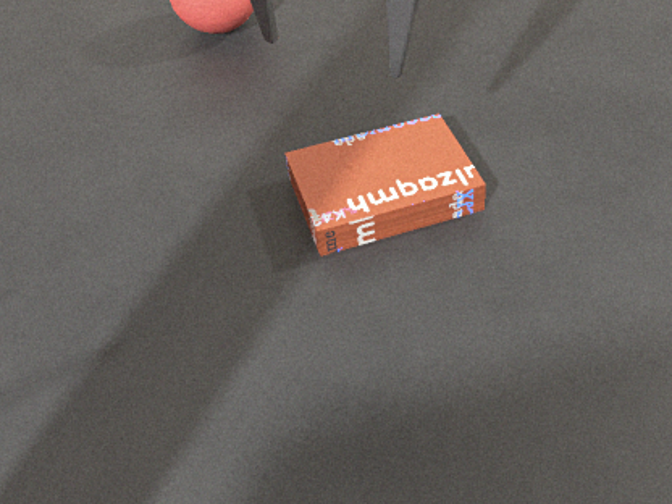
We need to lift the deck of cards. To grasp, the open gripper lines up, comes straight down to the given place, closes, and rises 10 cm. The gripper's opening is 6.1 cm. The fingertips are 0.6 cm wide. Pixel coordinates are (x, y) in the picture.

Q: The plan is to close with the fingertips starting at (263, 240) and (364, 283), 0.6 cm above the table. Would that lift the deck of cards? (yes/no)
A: no
